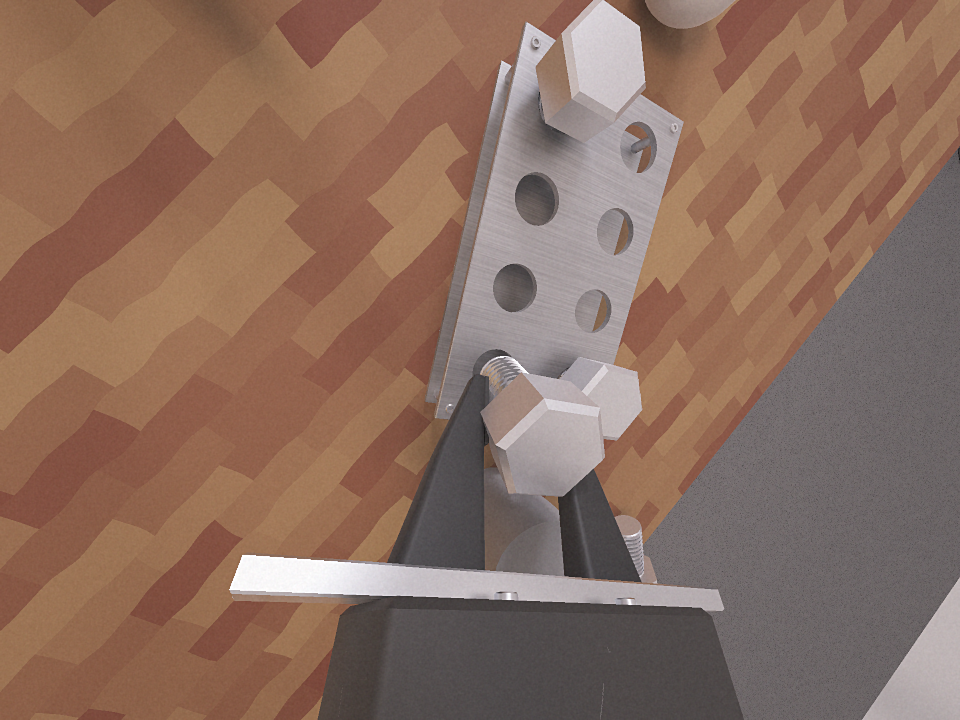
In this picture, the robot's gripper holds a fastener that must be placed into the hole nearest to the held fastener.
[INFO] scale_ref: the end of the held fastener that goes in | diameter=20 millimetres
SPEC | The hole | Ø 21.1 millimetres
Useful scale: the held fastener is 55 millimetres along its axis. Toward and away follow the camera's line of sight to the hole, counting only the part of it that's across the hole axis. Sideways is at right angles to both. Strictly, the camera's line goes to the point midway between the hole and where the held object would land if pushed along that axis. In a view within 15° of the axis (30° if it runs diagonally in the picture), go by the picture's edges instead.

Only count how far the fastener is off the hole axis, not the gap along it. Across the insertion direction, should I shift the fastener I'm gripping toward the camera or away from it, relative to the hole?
I should shift it away from the camera.
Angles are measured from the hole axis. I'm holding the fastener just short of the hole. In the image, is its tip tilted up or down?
Up
